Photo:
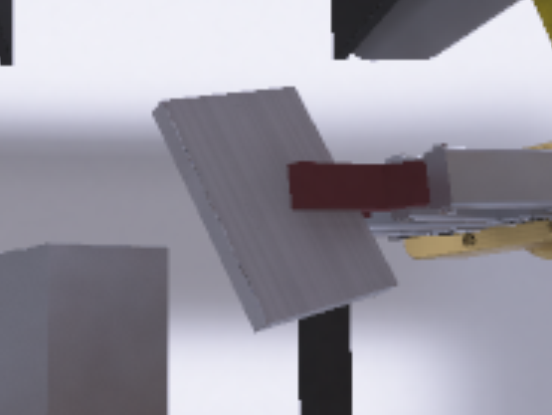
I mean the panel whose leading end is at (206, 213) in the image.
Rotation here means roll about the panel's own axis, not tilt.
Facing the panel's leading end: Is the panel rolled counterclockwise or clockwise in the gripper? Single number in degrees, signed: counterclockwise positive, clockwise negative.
18

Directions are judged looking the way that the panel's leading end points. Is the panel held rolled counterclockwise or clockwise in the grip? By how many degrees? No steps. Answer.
Clockwise, 18 degrees

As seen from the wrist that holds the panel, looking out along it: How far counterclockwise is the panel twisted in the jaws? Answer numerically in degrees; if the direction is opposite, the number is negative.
-18
